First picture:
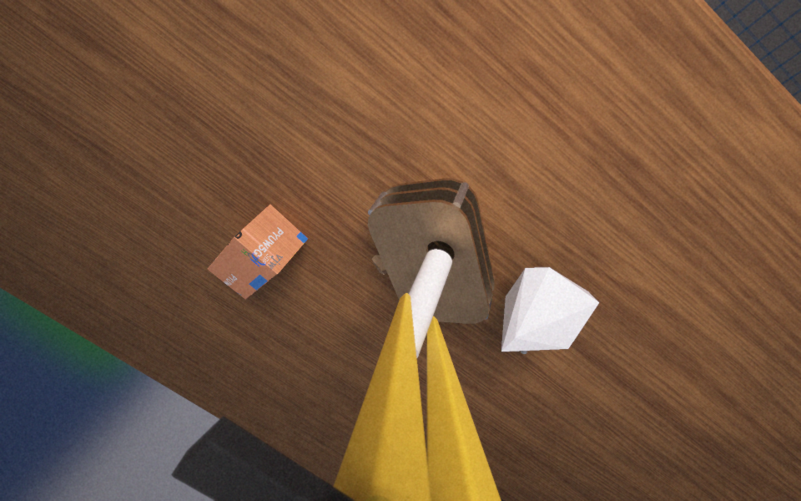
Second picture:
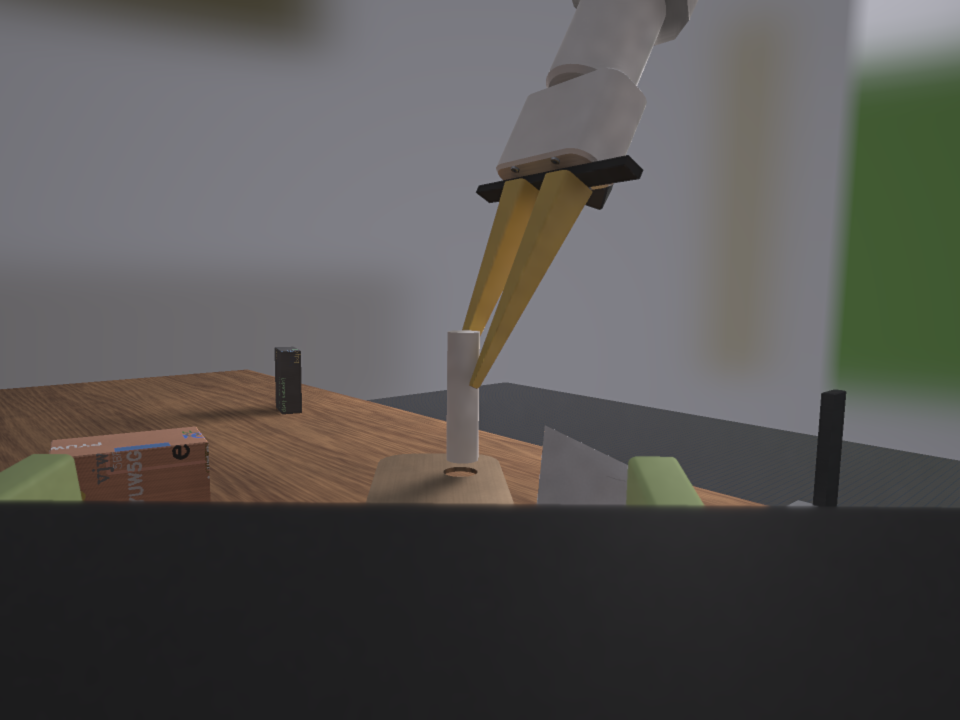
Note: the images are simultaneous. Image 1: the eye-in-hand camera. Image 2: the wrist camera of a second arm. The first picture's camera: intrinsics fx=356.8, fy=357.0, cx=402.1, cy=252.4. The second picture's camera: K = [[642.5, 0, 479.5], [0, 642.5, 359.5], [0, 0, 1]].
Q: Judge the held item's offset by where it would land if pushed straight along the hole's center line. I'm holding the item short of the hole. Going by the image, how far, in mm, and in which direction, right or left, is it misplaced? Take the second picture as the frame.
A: 0.9 mm, right
